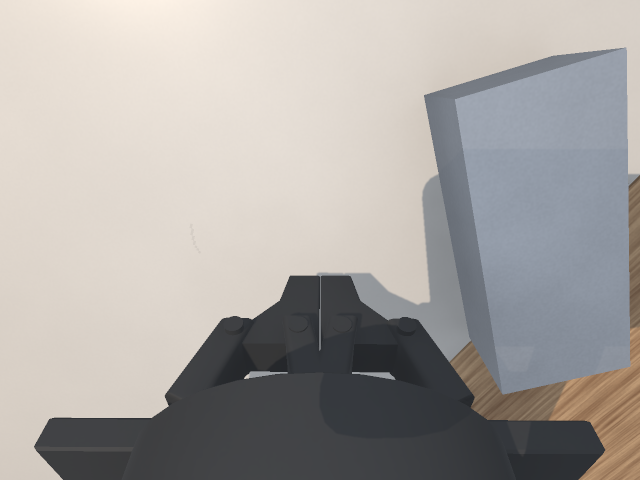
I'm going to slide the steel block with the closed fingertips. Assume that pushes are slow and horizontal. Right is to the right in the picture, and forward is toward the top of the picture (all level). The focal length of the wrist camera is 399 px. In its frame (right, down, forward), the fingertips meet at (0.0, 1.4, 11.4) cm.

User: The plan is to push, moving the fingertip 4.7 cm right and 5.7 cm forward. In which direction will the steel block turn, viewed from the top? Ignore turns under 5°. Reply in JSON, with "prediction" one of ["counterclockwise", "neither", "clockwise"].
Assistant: {"prediction": "clockwise"}
